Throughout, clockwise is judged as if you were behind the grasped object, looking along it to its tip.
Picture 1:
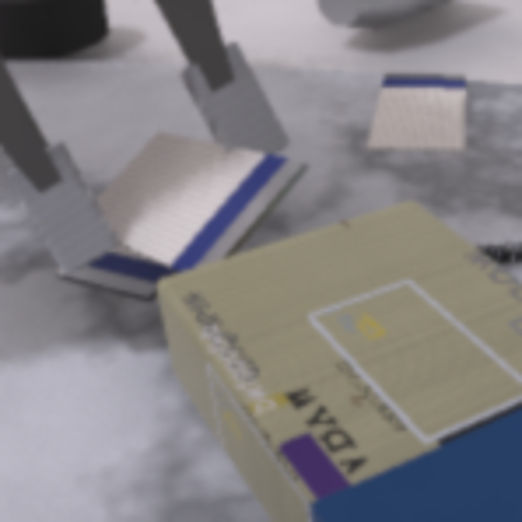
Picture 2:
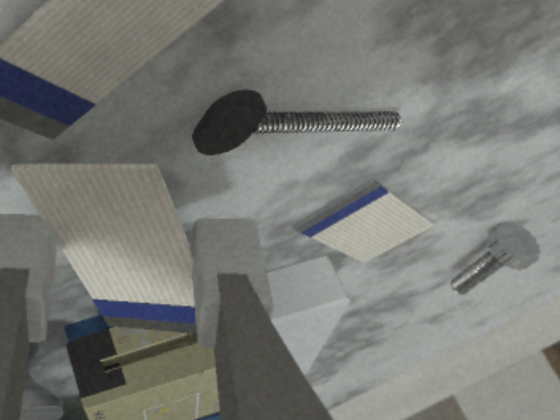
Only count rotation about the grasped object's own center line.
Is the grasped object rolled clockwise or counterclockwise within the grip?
clockwise
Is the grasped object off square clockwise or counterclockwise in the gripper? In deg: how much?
clockwise, 12.5°
